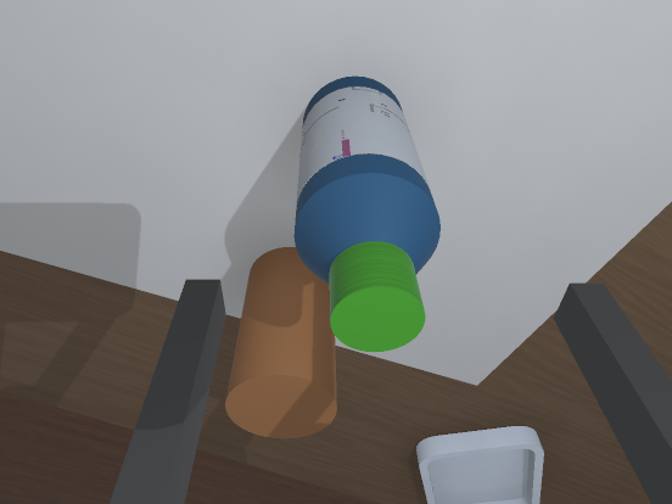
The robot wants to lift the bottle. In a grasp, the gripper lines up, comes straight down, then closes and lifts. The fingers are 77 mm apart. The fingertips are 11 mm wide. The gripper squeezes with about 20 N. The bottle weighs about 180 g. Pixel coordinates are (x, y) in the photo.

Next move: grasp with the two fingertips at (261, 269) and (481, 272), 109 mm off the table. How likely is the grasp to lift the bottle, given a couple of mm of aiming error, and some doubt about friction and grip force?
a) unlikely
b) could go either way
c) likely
c
